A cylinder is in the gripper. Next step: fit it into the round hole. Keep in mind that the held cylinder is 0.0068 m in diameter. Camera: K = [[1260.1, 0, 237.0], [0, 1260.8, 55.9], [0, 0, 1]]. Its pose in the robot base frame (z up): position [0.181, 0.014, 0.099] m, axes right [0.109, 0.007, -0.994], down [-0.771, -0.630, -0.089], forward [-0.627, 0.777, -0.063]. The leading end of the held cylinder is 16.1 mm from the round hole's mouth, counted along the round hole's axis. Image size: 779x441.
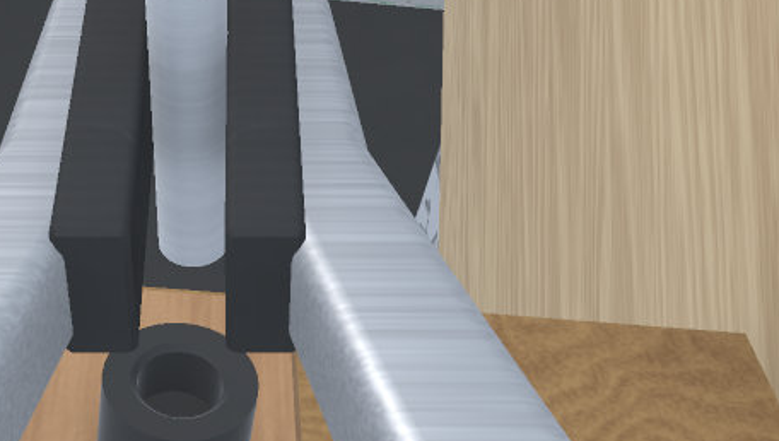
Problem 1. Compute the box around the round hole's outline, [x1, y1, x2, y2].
[137, 347, 223, 412]
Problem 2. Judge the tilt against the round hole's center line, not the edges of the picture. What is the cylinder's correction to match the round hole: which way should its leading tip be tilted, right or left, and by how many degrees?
Left, 6 degrees
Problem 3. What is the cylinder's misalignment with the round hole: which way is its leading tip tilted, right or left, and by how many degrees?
Right, 6 degrees
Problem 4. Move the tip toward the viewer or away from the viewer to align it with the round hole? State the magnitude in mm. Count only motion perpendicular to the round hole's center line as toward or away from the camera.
3 mm toward
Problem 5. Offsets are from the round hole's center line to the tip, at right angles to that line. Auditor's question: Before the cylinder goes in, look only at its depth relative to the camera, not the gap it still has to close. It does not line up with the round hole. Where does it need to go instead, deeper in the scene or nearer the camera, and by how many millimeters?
Nearer the camera, 3 mm
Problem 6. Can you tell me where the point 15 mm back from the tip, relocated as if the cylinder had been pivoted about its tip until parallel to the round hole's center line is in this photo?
(208, 115)
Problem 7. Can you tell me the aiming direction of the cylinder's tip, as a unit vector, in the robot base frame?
[-0.99, -0.02, -0.11]
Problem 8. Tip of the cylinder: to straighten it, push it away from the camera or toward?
Toward
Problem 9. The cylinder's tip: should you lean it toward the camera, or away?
toward
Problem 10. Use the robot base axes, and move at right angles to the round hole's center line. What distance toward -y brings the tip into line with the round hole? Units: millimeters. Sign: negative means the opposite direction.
3
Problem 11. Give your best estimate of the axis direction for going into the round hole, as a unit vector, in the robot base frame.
[-0.99, -0.12, 0.00]
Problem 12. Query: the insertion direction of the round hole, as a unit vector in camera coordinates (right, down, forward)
[-0.11, 0.84, 0.53]
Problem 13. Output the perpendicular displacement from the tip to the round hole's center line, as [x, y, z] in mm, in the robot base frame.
[0.3, -2.9, -0.2]
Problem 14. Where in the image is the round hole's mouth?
(180, 379)
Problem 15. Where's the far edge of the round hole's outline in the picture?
(184, 347)
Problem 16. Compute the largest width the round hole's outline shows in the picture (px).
87
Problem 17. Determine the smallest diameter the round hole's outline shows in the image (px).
65
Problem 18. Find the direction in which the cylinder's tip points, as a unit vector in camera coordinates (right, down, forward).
[0.00, 0.79, 0.62]
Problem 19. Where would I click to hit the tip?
(193, 240)
